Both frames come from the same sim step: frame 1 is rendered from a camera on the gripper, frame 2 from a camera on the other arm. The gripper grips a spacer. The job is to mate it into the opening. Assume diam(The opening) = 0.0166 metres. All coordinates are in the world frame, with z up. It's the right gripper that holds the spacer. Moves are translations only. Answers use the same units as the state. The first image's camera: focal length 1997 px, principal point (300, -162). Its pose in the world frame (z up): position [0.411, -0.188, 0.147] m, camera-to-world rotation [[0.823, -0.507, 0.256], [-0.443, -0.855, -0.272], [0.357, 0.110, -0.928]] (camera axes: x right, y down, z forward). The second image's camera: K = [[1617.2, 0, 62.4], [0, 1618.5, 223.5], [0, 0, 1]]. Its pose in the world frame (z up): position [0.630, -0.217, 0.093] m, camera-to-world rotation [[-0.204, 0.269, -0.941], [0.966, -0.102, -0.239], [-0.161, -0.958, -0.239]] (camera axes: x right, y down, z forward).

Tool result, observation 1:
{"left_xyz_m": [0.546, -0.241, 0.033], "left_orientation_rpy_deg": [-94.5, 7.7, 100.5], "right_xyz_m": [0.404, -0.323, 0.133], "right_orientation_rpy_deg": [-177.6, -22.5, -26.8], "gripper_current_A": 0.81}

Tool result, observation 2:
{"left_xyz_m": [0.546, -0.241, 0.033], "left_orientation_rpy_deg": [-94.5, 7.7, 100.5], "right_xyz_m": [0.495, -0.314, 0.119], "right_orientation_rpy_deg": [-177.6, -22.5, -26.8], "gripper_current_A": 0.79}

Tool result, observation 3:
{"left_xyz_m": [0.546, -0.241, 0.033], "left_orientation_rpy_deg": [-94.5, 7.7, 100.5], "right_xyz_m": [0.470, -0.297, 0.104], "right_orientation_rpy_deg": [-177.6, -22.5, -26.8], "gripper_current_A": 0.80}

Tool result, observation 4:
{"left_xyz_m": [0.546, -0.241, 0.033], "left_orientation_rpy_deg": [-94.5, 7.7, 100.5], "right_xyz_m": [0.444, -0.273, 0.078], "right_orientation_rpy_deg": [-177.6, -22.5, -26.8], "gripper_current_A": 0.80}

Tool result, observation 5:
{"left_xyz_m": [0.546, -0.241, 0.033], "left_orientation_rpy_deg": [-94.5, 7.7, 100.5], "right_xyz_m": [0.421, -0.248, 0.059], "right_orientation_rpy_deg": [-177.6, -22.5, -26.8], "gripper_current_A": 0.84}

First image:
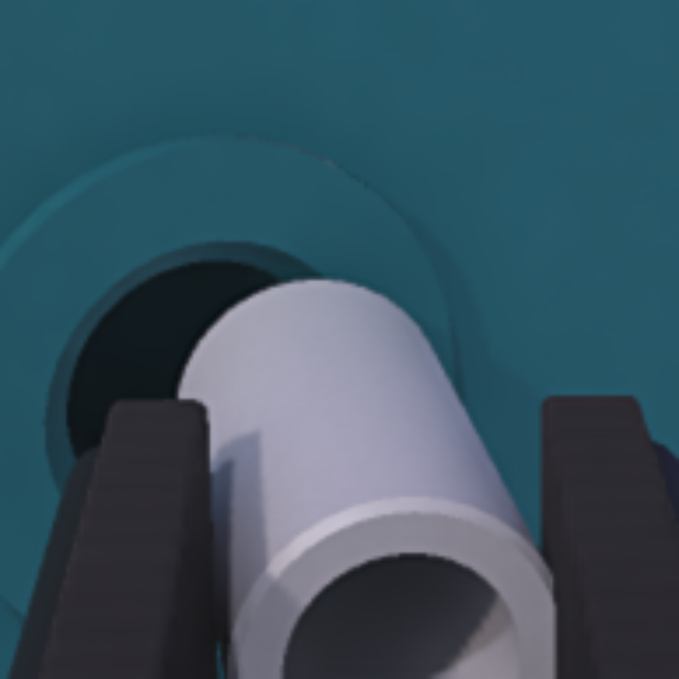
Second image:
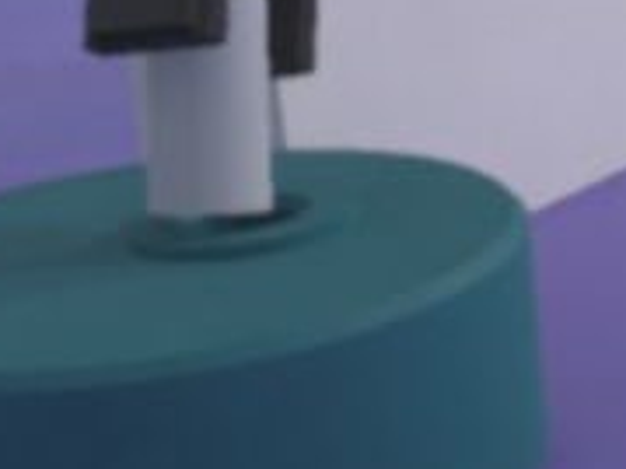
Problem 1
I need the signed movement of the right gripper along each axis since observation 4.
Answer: [-0.023, 0.025, -0.019]
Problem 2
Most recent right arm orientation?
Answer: [-177.6, -22.5, -26.8]
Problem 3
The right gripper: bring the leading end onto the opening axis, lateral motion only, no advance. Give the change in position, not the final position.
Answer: [-0.005, 0.003, 0.000]
